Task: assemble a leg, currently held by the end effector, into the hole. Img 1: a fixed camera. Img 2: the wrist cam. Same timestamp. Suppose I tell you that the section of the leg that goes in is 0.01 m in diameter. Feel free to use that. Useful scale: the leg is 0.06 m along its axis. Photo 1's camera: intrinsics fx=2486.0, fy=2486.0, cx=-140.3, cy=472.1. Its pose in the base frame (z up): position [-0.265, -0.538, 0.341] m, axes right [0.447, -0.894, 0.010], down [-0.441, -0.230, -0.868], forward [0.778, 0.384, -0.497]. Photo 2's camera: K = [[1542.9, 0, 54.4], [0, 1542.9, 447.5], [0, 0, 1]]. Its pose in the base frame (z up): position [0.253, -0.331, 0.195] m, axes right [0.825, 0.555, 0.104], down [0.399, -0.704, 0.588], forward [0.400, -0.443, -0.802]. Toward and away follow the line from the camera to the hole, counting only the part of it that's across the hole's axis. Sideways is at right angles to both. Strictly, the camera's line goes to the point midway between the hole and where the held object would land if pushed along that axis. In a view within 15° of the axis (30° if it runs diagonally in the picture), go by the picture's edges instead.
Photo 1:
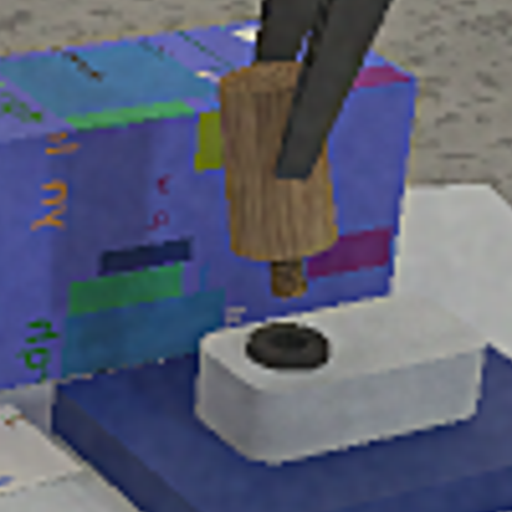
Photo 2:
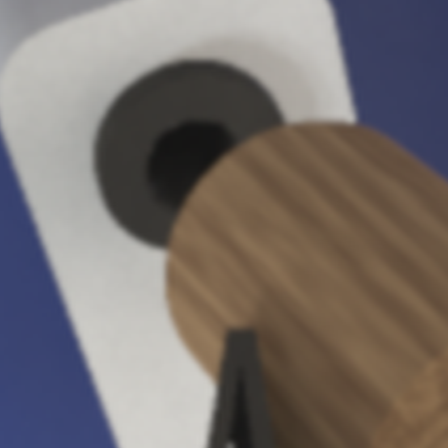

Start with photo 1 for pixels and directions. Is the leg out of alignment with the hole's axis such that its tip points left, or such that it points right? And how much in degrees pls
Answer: Right, 11 degrees
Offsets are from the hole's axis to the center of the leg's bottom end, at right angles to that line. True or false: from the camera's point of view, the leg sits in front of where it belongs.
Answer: False
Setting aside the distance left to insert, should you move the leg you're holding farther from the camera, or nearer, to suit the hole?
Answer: Nearer
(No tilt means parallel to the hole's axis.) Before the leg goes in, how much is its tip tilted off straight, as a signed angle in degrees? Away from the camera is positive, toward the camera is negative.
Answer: -3°
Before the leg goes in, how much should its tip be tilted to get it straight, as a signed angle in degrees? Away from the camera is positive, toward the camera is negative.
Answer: +3°
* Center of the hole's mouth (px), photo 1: (289, 340)
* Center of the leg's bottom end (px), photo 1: (288, 291)
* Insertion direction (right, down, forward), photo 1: [-0.01, 0.87, 0.50]
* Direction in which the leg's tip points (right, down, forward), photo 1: [0.16, 0.90, 0.41]
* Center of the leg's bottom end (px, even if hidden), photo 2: (255, 216)
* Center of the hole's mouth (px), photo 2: (195, 167)
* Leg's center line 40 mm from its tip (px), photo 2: (412, 366)
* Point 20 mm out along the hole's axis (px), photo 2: (230, 254)
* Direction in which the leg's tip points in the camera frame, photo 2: [-0.21, -0.44, 0.87]
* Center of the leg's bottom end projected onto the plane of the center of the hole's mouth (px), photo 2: (232, 164)
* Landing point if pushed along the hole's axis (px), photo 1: (284, 333)
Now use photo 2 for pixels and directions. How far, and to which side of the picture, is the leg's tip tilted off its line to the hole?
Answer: 10° to the left
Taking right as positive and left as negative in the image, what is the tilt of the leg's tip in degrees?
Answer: -10°
